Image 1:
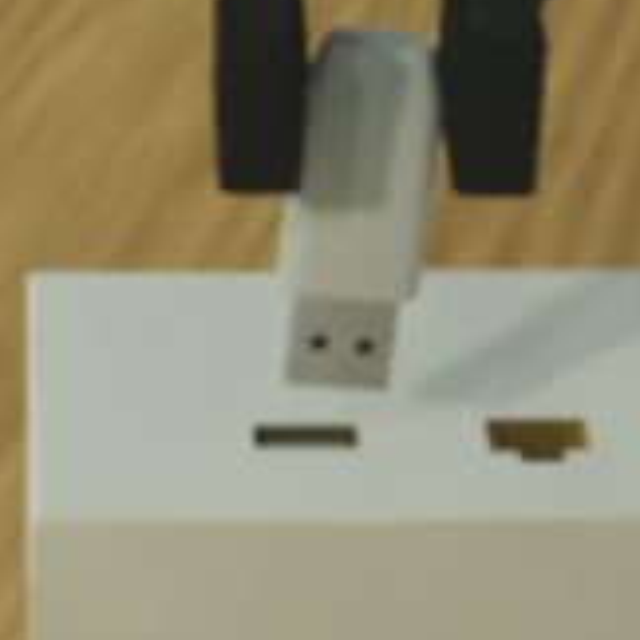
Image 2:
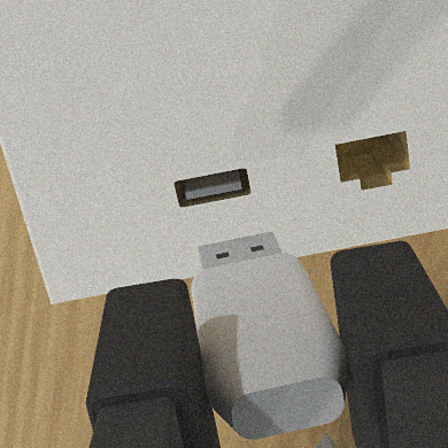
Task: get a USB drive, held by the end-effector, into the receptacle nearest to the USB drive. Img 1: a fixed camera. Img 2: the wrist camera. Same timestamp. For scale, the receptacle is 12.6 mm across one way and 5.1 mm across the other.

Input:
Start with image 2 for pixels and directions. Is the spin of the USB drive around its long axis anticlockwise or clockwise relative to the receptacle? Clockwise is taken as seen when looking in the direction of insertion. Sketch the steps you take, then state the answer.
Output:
Across its tip, its midline runs from [200, 258] to [274, 243]
Matched to the receptacle, that would run from [200, 259] to [274, 242]
So it's rolled about 2° clockwise
Answer: Clockwise
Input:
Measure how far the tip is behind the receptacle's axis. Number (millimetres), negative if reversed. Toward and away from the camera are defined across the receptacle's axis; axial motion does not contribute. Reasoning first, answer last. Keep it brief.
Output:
Image 2: tip at [237, 251], receptacle at [212, 187]
Image 1: tip at [334, 380], receptacle at [306, 436]
Let g be the gap along the axis, d the offset away from image 2's camera, and s the offset to the right in image 2
s ≈ 3.0 mm
In image 2 it looks 10.2 mm out along the axis: 0.41 g + 0.91 d - 0.03 s = 10.2
In image 1 it looks 6.6 mm out along the axis: 0.84 g - 0.54 d = 6.6
Solving: g = 11.7 mm, d = 6.0 mm
Answer: +6.0
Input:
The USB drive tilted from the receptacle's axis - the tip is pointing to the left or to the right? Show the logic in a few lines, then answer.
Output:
Tip at [237, 251]
30 mm back along its center line: [268, 347]
If it were straight, that would be at [252, 372]
The difference has a component of 18.2 px to the right
At about 8.37 px/mm, that's 18.2 / 8.37 = 2.2 mm
Its back end leans asin(2.2 / 30) = 4° that way, so its tip points to the left
Answer: Left
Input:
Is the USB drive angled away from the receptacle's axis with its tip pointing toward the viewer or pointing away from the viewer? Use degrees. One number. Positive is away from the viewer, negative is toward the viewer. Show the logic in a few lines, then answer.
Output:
If it were straight, the USB drive would be seen about 29° from end-on
It's seen about 23° from end-on
Its back end leans 29 - 23 = 6° toward the viewer, so its tip points away from the viewer
Answer: +6
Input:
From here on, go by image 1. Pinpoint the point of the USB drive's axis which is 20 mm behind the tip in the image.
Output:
[355, 223]
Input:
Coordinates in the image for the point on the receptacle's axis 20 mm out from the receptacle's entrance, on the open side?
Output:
[312, 291]
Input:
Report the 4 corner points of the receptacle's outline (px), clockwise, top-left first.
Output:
[251, 425], [356, 424], [360, 447], [254, 448]
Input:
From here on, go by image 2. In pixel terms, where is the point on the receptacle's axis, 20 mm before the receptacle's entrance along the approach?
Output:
[216, 244]
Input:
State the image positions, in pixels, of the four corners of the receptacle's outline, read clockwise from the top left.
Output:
[173, 181], [246, 167], [251, 194], [179, 208]
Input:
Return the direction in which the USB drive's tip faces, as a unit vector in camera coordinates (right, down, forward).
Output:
[-0.11, -0.23, 0.97]
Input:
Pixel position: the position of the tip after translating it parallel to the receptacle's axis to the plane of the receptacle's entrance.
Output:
[233, 218]
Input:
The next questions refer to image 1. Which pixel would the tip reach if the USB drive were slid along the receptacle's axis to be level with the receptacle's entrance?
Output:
[330, 465]
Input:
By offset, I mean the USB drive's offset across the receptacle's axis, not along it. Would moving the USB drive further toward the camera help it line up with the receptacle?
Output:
No
